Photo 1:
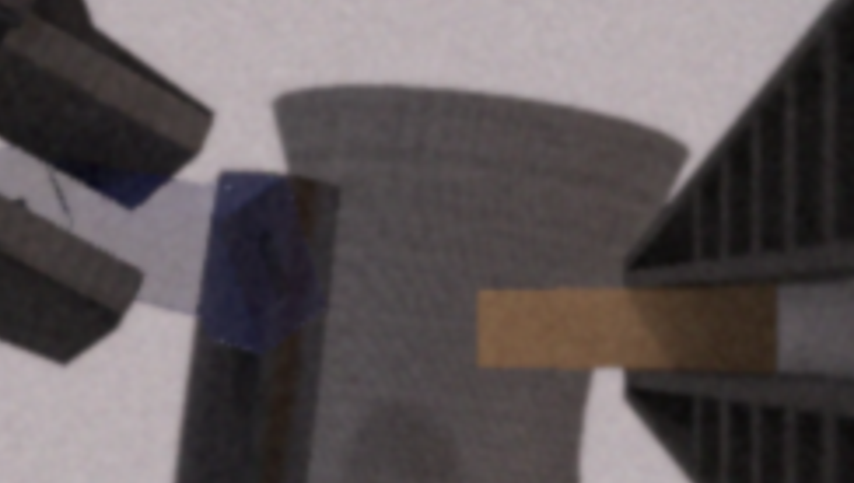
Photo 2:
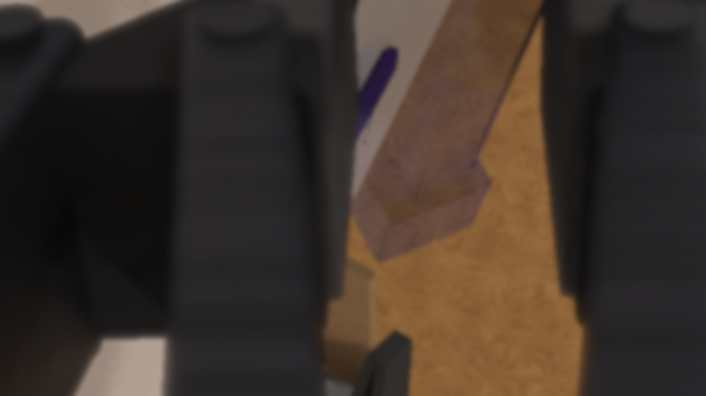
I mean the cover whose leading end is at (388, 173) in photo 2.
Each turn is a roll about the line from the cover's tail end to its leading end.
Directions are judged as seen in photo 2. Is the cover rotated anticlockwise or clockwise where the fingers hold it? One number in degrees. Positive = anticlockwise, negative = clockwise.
27
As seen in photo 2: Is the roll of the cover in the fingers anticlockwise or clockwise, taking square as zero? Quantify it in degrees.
anticlockwise, 27°
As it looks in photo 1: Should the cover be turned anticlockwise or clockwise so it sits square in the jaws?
anticlockwise
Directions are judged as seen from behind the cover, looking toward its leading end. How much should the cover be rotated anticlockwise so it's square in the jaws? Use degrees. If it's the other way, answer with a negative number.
-27
